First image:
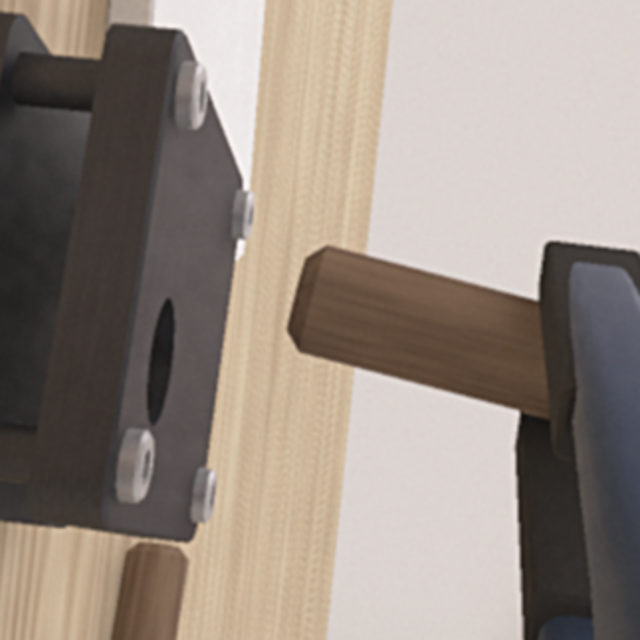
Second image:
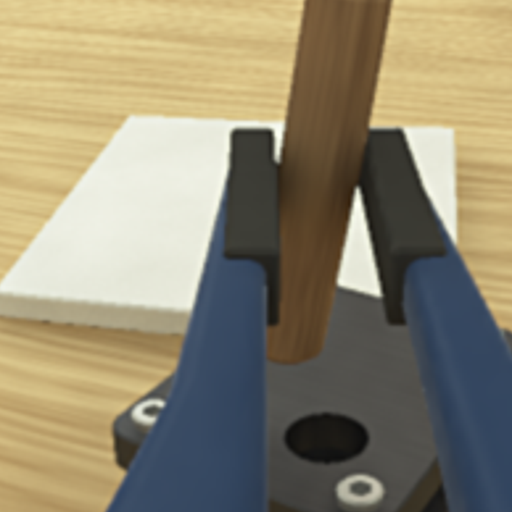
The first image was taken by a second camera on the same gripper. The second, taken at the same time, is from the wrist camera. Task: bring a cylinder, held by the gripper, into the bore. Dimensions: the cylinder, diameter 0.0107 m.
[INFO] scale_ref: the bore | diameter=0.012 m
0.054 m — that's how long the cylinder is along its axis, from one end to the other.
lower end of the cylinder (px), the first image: [296, 293]
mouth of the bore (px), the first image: [161, 361]
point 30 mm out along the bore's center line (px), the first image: [481, 396]
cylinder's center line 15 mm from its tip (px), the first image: [448, 334]
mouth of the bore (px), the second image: [326, 437]
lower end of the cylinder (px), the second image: [283, 350]
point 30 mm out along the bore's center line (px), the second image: [332, 252]
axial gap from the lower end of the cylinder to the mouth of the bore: 11.6 mm
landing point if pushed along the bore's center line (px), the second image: [283, 415]
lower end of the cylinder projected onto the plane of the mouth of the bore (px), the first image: [176, 281]
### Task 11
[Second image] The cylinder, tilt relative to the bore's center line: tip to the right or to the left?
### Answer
left
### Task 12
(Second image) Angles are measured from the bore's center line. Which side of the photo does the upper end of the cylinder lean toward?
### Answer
The right.
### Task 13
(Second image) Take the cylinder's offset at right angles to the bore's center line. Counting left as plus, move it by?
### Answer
-6.3 mm
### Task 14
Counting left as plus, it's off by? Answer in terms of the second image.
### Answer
6.3 mm
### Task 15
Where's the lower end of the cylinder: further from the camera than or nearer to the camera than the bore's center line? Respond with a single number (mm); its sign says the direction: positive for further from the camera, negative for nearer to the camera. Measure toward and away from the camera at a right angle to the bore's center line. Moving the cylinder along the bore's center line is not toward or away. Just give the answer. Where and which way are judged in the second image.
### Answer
5.1
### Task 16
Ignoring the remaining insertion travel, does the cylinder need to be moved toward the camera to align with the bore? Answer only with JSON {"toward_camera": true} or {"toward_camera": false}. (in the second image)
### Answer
{"toward_camera": true}
